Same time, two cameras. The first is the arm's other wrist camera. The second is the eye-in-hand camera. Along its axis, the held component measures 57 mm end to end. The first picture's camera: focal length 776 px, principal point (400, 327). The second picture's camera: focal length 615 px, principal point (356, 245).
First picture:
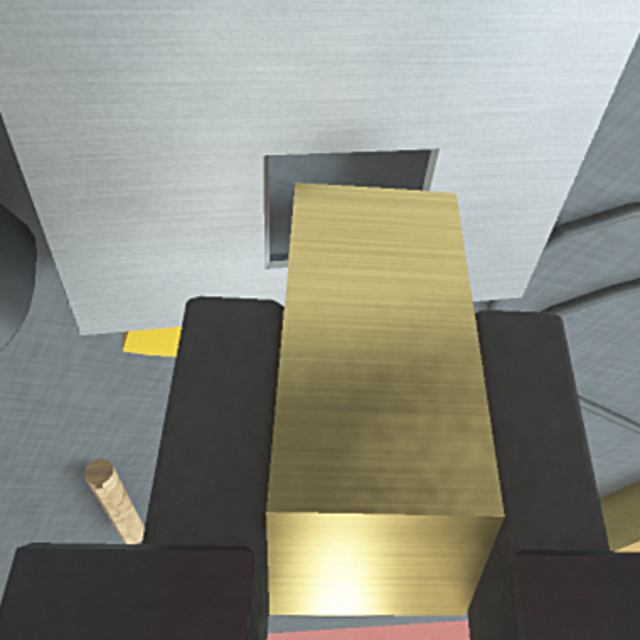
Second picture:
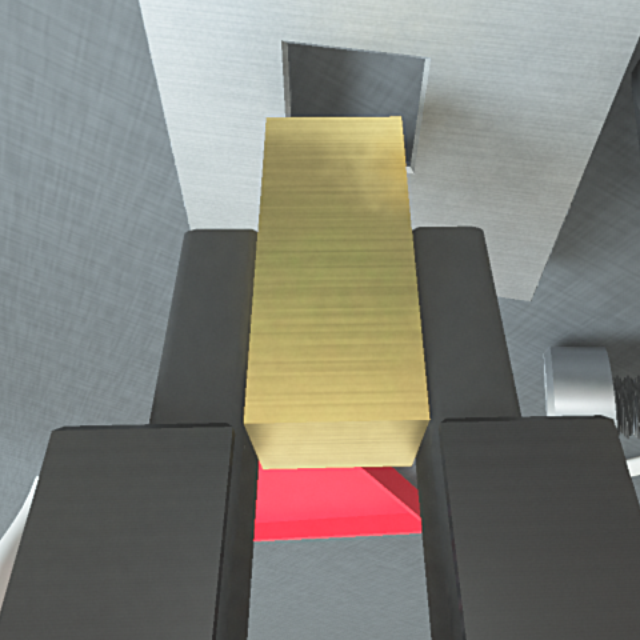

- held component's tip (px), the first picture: (370, 249)
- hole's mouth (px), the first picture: (346, 212)
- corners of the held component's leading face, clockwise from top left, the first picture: (295, 182), (456, 193), (434, 305), (294, 299)
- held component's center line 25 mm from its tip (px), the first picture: (372, 362)
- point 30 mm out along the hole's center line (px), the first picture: (376, 353)
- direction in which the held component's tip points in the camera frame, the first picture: [-0.04, -0.73, 0.69]
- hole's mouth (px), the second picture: (352, 112)
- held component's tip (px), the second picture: (334, 161)
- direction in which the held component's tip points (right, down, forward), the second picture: [-0.03, -0.84, 0.55]
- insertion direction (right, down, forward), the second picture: [0.15, -0.72, 0.67]
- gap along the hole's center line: 0.0120 m
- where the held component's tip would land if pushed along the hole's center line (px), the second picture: (343, 126)
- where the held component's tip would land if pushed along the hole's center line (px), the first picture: (358, 196)
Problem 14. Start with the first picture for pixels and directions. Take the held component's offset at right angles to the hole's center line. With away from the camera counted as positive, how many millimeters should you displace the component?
3.5 mm
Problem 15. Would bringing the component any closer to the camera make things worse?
Yes
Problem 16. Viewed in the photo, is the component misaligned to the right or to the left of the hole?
Right
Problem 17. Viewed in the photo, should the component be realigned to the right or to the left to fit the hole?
Left
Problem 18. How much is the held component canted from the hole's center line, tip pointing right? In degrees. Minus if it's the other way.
8
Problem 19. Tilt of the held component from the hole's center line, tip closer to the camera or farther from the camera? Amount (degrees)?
12° farther
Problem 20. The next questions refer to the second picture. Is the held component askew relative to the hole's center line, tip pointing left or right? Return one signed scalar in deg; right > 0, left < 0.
-12
